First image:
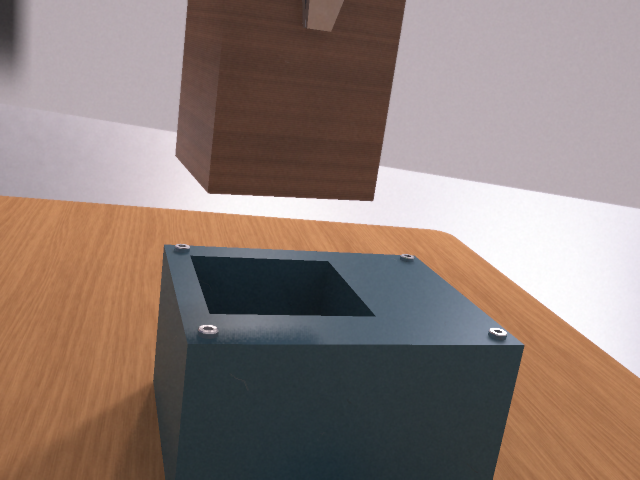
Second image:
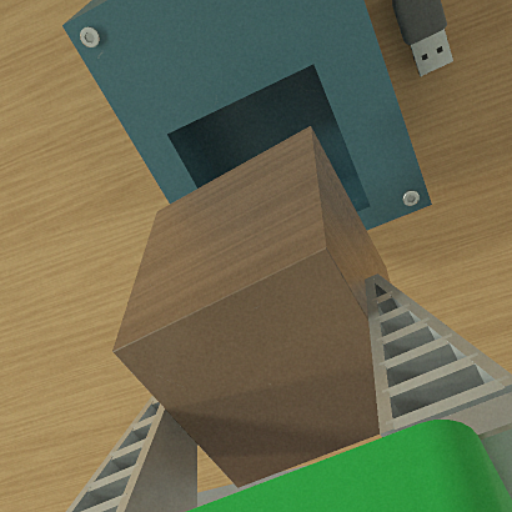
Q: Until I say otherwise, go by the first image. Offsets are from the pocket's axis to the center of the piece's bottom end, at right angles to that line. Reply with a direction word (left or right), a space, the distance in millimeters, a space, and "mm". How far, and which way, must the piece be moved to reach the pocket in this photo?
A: right 6.3 mm
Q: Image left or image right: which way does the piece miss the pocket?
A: Image left
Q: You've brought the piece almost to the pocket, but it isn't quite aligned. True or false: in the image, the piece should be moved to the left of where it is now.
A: False
